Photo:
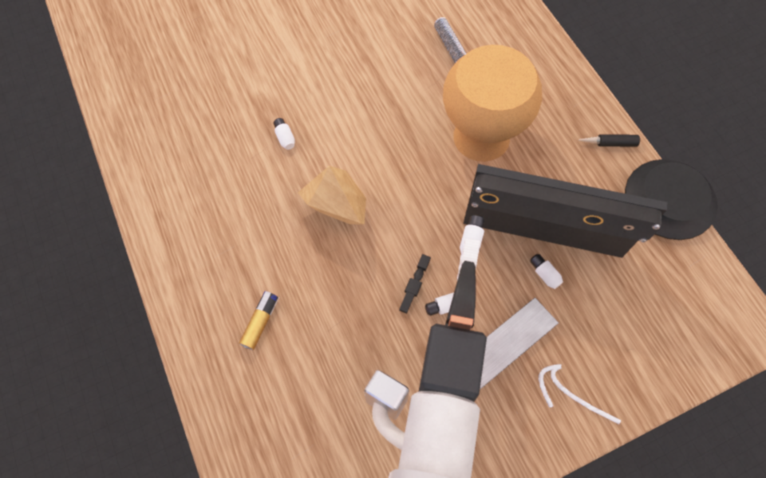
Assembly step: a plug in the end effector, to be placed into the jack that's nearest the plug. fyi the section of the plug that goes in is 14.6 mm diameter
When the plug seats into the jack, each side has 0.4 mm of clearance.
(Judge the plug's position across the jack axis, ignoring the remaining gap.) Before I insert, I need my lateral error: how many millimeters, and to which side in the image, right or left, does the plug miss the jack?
8 mm, left

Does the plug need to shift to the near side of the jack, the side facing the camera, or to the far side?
far

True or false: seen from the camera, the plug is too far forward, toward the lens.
True

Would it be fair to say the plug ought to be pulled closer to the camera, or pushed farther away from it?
pushed
